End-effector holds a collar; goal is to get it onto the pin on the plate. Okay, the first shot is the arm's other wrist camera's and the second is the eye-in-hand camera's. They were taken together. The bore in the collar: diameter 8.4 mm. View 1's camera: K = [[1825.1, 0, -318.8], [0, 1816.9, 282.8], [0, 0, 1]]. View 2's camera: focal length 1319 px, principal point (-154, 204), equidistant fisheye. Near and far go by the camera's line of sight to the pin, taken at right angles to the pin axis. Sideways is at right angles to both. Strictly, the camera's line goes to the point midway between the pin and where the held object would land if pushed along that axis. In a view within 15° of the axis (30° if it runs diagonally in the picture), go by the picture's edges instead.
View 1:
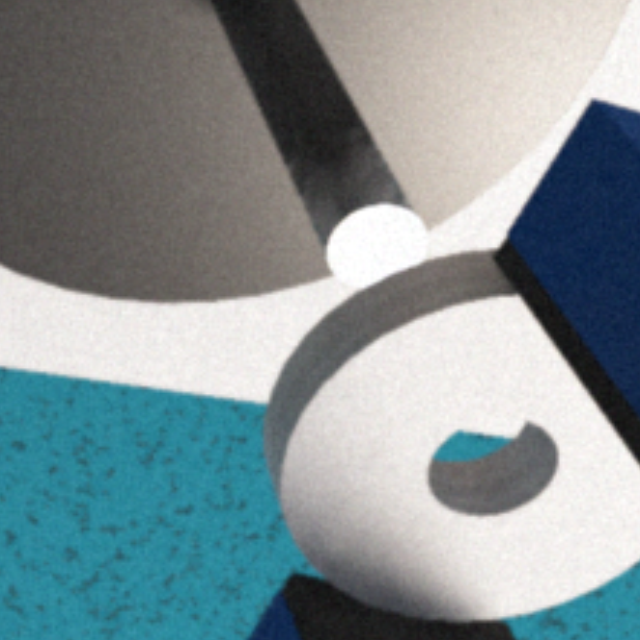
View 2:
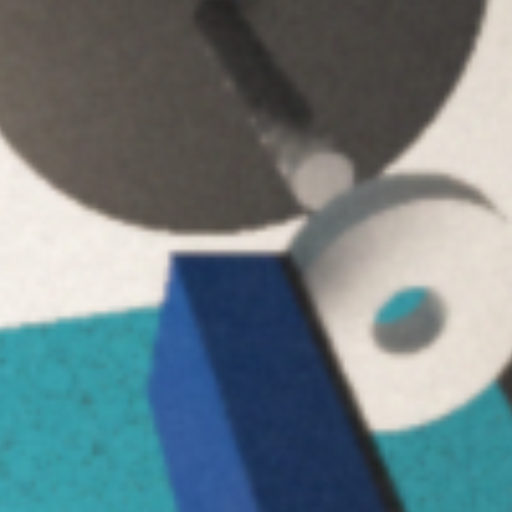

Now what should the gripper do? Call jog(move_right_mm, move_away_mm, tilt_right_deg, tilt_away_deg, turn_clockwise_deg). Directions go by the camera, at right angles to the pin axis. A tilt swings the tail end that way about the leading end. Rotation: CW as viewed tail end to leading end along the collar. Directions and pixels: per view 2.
jog(0.1, -0.2, 0, 0, 0)
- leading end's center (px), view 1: (465, 413)
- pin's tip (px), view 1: (376, 247)
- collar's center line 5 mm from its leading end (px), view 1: (487, 458)
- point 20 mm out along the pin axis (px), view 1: (450, 391)
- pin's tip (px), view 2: (324, 181)
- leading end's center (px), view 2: (390, 288)
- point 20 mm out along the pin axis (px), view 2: (381, 272)
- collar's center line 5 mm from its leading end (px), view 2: (407, 315)
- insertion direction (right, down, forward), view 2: [0.00, -0.48, 0.88]
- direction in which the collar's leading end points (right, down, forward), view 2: [0.01, -0.49, 0.87]
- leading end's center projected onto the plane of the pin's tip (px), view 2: (324, 182)
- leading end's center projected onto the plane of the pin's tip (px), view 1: (380, 247)
